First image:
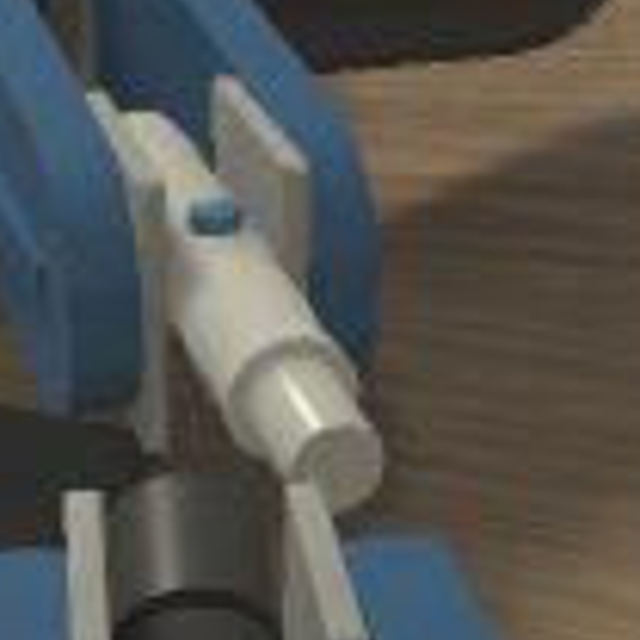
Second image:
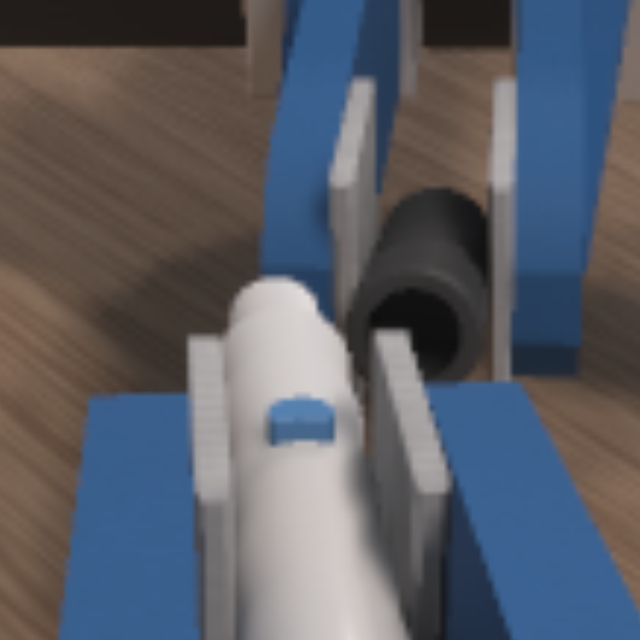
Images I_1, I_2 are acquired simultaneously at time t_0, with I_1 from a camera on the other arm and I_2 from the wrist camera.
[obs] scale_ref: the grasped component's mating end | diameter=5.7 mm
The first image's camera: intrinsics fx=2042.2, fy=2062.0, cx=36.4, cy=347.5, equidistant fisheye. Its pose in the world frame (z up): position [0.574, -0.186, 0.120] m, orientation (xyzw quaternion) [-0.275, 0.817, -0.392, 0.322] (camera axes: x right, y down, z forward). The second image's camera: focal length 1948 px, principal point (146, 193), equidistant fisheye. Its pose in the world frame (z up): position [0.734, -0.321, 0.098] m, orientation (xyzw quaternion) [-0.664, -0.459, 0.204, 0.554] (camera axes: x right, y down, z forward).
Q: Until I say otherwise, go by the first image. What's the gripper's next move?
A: Swing the grasped component's rear end 12.0 degrees to the right and 7.1 degrees toward the viewer, pivoting on its tip. Shift the grasped component 9 mm to the left. Then guide it straight in.
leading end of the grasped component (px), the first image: (336, 469)
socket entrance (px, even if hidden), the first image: (182, 534)
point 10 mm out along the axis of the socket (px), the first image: (172, 420)
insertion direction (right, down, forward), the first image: [0.01, 0.58, -0.81]
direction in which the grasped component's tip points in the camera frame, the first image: [0.19, 0.44, -0.88]
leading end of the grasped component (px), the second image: (274, 318)
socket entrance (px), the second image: (413, 335)
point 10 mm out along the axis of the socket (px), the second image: (402, 376)
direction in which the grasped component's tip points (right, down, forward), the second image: [0.00, -0.32, 0.95]
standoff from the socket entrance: 3 mm
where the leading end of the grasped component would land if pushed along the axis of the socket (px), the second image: (280, 307)
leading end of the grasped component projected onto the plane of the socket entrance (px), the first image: (343, 505)
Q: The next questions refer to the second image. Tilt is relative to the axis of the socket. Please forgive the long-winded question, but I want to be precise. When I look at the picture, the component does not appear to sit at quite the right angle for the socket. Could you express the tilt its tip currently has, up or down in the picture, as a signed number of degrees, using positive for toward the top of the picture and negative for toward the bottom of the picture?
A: +8.3°
